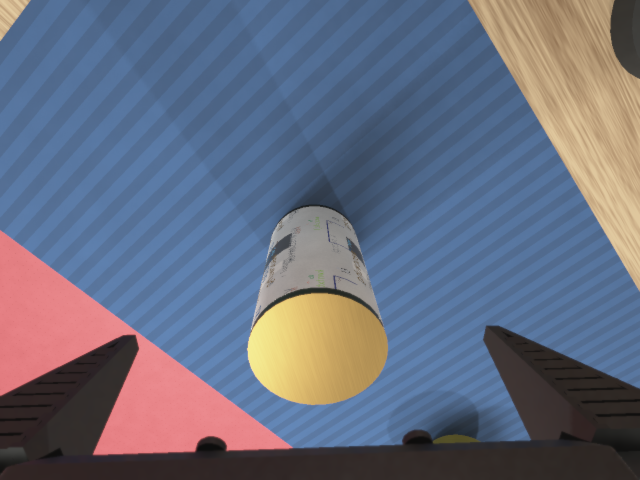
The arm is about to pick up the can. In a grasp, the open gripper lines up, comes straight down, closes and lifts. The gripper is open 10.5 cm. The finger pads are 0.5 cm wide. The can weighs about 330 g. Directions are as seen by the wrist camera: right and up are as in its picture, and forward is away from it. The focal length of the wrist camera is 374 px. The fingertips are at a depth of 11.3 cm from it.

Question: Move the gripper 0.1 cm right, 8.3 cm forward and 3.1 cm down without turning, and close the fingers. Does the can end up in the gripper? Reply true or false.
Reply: true
